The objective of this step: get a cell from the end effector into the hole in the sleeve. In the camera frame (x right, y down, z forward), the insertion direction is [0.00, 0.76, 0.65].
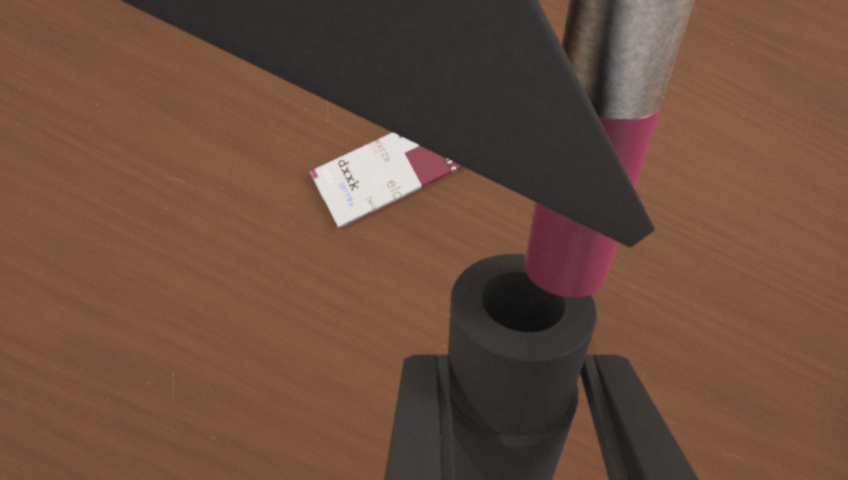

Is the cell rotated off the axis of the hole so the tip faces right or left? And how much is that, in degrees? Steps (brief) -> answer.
Tip at [564, 269]
30 mm back along its center line: [601, 115]
If it were straight, that would be at [601, 115]
The difference has a component of 0.0 px right
At about 7.38 px/mm, that's 0.0 / 7.38 = 0.0 mm
Its back end leans asin(0.0 / 30) = 0° that way
Final answer: 0 deg
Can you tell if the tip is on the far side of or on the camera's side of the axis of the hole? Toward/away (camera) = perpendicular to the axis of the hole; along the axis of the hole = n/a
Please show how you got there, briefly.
Tip at [564, 269], hole at [522, 300]
Gap along the axis ≈ 5.9 mm
Pushed straight in, it lands at [558, 292]
Its miss has a component of 15.2 px away from the camera
Scale that way ≈ 3.84 px/mm
Offset = 15.2 / 3.84 = 4.0 mm
Final answer: Far side
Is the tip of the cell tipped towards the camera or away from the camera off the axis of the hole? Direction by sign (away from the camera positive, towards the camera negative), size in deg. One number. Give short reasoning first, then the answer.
If it were straight, the cell would be seen about 48° from end-on
It's seen about 48° from end-on
Its back end leans 48 - 48 = 0°
Final answer: 0
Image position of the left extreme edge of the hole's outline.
[482, 291]
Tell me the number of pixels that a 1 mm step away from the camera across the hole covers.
3.9
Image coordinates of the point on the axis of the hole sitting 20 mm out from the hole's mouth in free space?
[538, 213]
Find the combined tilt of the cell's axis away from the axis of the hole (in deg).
0 deg
